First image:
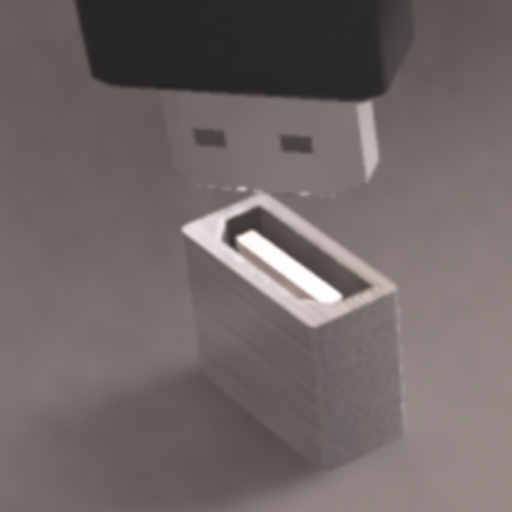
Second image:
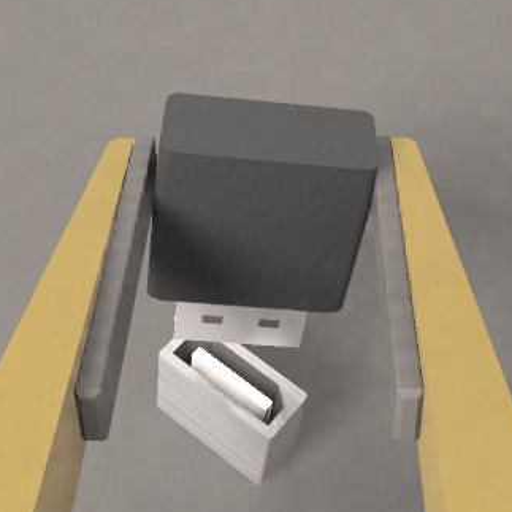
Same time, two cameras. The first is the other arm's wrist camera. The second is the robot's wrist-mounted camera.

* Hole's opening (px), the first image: [287, 257]
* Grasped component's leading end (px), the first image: [272, 174]
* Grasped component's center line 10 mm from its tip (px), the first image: [251, 48]
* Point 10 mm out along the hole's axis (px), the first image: [275, 132]
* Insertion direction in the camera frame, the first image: [0.08, 0.74, 0.66]
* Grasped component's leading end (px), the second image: [236, 328]
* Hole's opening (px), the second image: [232, 374]
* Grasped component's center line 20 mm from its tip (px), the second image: [258, 208]
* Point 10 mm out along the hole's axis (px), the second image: [239, 329]
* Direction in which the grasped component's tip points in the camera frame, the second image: [-0.15, 0.71, 0.69]
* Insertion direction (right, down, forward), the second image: [-0.12, 0.65, 0.75]
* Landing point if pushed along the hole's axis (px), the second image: [231, 362]
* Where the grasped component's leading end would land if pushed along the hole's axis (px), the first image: [281, 269]

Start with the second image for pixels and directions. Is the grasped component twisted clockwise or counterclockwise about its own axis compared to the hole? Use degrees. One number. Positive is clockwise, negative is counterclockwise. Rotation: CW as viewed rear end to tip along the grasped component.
-37

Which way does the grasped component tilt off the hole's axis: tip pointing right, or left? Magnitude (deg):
1 deg left

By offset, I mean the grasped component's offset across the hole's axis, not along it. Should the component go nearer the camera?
Yes

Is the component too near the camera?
No

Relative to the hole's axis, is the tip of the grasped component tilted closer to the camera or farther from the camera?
Closer

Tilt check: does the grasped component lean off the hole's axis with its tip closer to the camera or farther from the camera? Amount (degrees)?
5 deg closer
